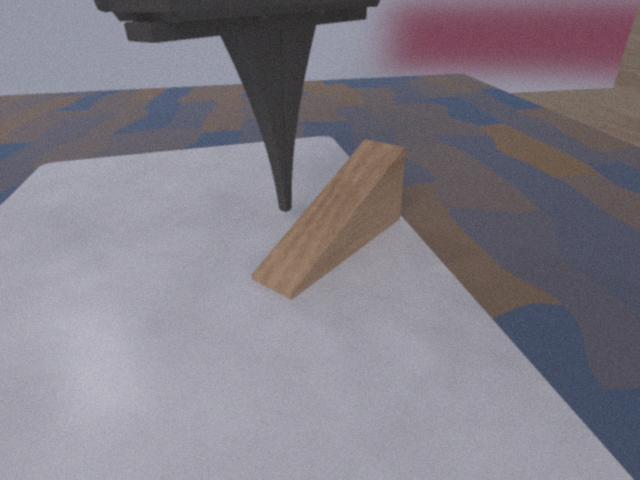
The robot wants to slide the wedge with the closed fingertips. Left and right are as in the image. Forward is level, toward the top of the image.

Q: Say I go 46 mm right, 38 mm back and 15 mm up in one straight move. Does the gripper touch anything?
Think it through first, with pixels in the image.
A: Path of the gripper's tip: [285, 210] to [378, 215]
Height above the table: 7 mm to 22 mm
After 24 mm, a finger hits the wedge at [324, 188].
Answer: Yes
